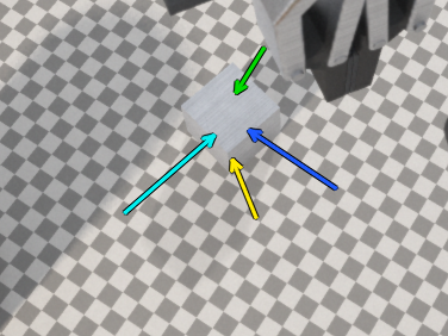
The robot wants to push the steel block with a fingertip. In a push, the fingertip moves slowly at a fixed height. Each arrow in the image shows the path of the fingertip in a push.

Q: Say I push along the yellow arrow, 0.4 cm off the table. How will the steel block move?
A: It slides, and turns clockwise by about 20° (seen from above).
